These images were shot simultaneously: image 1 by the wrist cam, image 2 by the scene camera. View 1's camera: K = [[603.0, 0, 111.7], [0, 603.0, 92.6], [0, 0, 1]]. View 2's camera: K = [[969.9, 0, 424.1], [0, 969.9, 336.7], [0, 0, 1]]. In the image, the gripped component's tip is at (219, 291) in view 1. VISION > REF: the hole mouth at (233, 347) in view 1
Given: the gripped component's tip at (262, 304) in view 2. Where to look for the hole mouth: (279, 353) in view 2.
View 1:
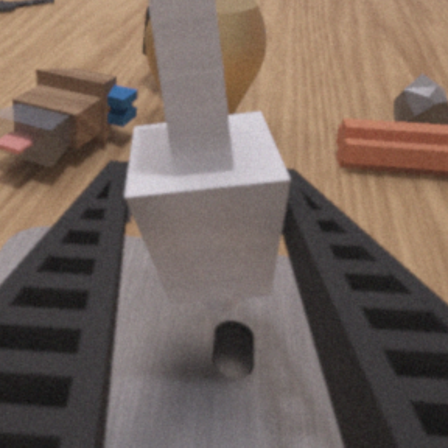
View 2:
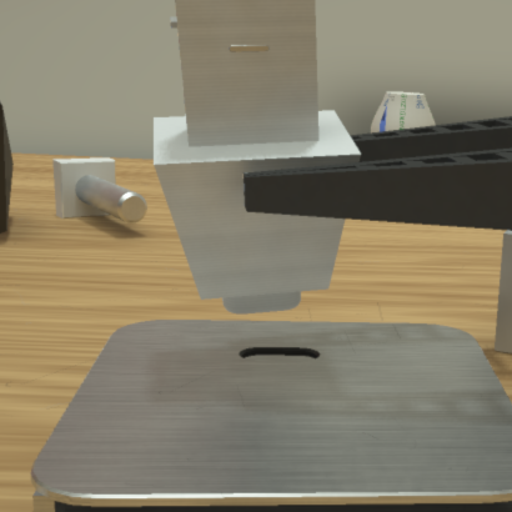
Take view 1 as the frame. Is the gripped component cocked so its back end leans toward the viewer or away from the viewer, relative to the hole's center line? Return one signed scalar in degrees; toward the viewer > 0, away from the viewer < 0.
-3

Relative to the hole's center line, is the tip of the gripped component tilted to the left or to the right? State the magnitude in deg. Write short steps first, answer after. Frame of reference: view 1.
Tip at (219, 291)
50 mm back along its center line: (192, 82)
If it were straight, that would be at (237, 86)
The difference has a component of 45.9 px to the left
At about 5.11 px/mm, that's 45.9 / 5.11 = 9.0 mm
Its back end leans asin(9.0 / 50) = 10° that way, so its tip points to the right
=> 10 degrees right

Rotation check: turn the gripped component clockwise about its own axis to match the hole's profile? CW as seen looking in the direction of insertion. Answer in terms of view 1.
Yes

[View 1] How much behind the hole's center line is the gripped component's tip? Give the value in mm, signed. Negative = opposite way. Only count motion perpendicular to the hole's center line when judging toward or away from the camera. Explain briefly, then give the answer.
View 1: tip at (219, 291), hole at (233, 347)
View 2: tip at (262, 304), hole at (279, 353)
Let g be the gap along the axis, d the offset away from view 1's camera, and s the offset to the right in view 1
s ≈ -4.3 mm
In view 1 it looks 10.9 mm out along the axis: 0.72 g + 0.7 d + 0.01 s = 10.9
In view 2 it looks -3.6 mm across the axis (right is positive): -1.0 d + 0.05 s = -3.6
Solving: g = 11.9 mm, d = 3.4 mm
=> 3.4

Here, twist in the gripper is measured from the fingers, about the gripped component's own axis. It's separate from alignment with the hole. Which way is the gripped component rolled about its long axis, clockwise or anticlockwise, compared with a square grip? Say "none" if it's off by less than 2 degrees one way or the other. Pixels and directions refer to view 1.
none
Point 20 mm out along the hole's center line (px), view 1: (241, 276)
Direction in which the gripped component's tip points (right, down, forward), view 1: [0.16, 0.94, 0.29]
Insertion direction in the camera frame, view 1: [0.00, 0.92, 0.38]
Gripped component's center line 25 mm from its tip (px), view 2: (255, 187)
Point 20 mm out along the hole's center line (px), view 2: (280, 262)
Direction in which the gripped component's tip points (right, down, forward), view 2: [-0.02, 0.88, 0.47]
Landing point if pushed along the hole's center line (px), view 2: (262, 360)
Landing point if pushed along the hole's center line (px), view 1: (215, 333)

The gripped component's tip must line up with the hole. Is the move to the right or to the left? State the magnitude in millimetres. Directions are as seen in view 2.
3.6 mm right

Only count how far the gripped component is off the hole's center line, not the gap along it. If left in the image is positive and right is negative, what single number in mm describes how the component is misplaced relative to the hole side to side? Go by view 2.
+3.6 mm

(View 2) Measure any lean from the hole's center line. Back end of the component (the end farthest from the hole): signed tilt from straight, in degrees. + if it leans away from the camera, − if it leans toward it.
-10°

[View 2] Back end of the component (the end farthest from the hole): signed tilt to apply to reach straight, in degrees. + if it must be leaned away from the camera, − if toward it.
10°
